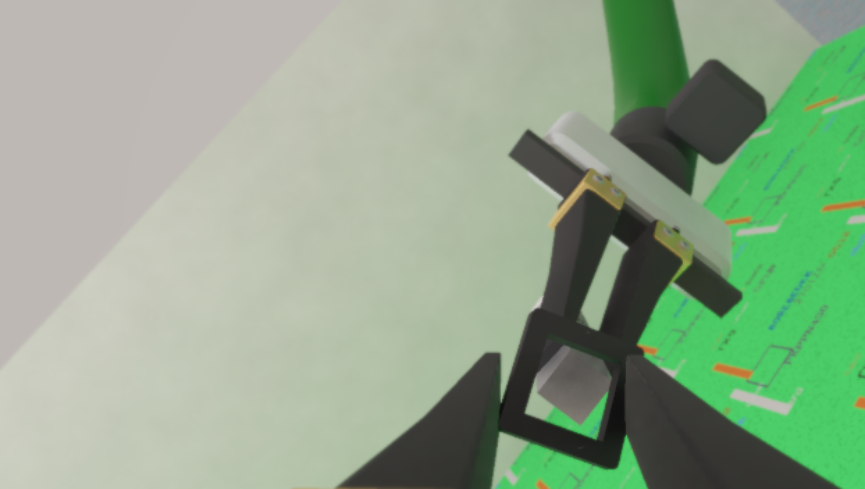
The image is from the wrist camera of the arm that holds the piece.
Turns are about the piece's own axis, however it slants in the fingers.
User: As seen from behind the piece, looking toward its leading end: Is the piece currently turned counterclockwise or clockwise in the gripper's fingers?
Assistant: Clockwise
